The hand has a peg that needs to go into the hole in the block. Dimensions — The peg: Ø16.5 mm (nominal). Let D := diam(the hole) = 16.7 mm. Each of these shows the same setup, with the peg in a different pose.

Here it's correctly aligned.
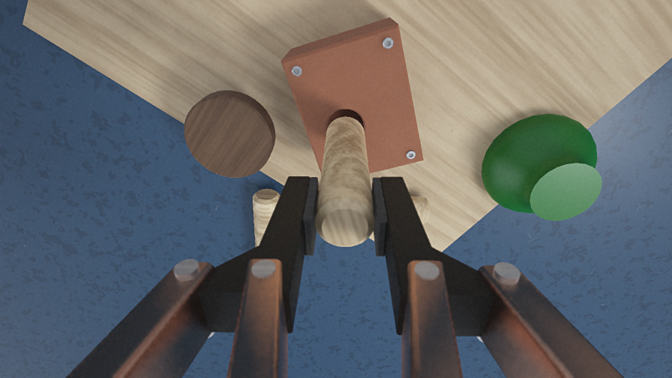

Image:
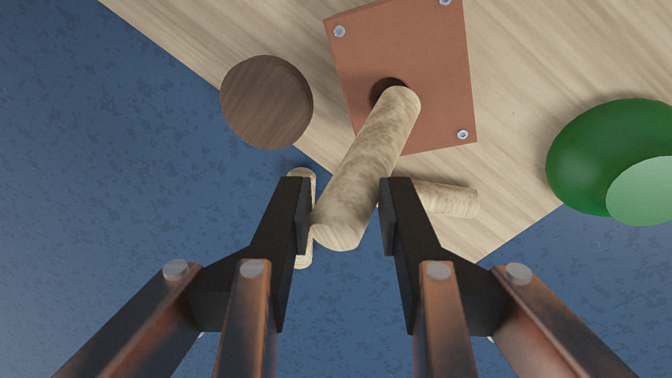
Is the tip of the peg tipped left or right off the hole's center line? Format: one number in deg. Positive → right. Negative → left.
14.1
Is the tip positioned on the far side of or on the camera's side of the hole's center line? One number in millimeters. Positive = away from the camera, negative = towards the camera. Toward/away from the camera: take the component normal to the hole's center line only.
0
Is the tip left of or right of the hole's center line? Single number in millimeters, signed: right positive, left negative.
5
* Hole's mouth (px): (389, 98)
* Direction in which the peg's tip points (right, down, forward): [0.41, -0.71, 0.58]

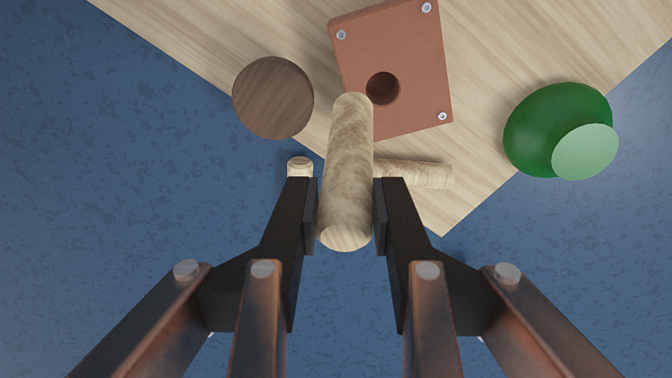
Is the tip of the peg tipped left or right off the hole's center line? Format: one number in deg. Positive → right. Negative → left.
3.0
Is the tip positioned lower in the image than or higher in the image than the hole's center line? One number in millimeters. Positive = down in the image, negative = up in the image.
-1
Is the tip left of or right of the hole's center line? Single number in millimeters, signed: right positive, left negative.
-15
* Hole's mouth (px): (382, 89)
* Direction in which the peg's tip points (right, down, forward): [0.08, -0.70, 0.71]

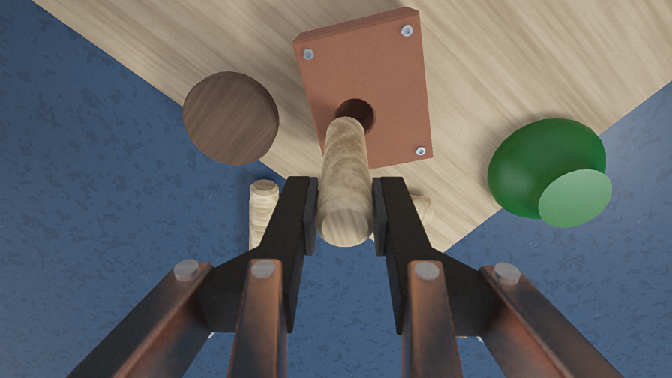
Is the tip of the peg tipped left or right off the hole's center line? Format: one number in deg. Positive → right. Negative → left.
0.0
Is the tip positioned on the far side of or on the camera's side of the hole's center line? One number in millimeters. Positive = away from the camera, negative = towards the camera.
6
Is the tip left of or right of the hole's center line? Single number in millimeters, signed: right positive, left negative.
-4
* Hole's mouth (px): (354, 118)
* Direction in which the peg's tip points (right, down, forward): [0.03, -0.51, 0.86]

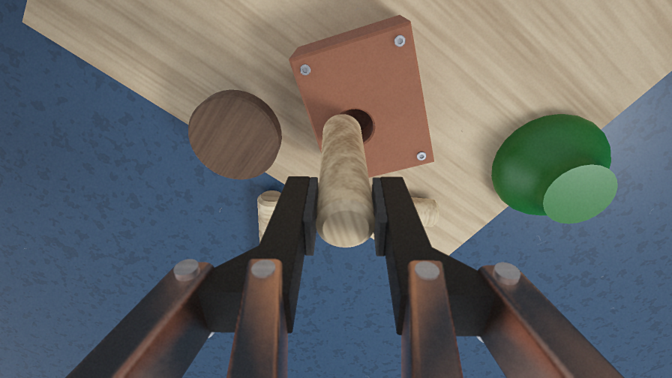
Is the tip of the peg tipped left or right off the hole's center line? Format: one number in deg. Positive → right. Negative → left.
-1.5
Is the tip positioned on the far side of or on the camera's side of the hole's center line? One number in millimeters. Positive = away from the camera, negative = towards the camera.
0
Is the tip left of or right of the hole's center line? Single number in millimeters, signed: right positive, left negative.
-6
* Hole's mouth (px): (354, 127)
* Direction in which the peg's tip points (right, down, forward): [0.00, -0.53, 0.85]

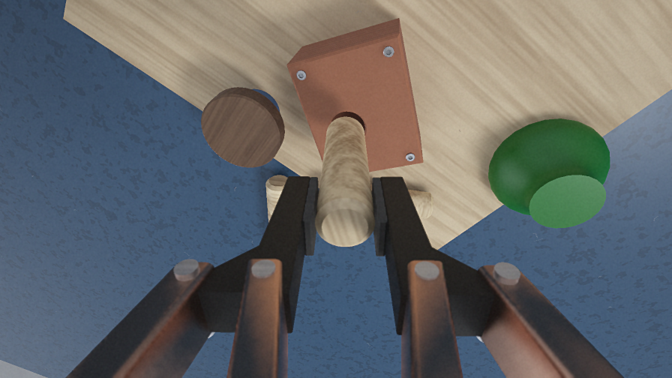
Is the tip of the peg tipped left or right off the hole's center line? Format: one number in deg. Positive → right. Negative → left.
-5.3
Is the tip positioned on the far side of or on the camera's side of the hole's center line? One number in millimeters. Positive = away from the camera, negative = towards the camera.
-4
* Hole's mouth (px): (347, 128)
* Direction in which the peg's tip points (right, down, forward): [0.03, -0.51, 0.86]

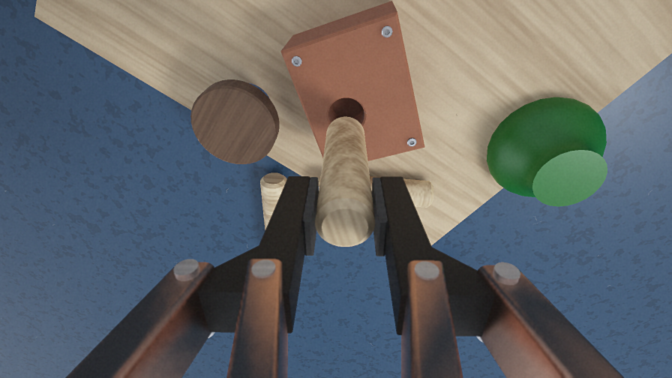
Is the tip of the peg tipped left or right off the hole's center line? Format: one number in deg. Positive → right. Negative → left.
-2.0
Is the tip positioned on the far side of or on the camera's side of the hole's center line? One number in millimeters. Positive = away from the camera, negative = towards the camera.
3
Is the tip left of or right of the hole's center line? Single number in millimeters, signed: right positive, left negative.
0
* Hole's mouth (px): (346, 115)
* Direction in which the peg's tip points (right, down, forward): [0.03, -0.51, 0.86]

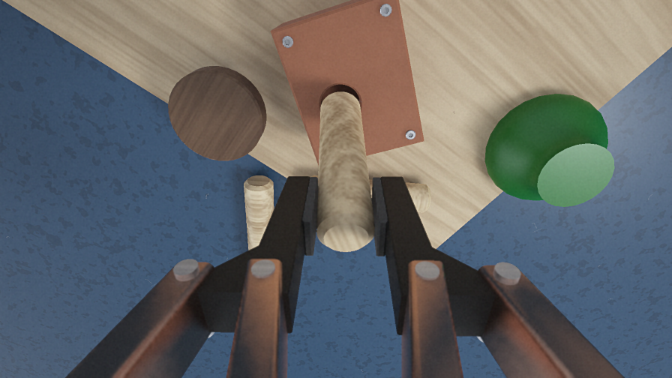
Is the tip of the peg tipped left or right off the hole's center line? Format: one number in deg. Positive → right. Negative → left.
-2.8
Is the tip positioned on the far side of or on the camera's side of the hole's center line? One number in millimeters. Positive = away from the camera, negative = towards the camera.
0
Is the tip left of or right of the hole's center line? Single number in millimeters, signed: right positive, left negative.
0
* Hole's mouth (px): (340, 104)
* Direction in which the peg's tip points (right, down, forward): [-0.01, -0.70, 0.72]
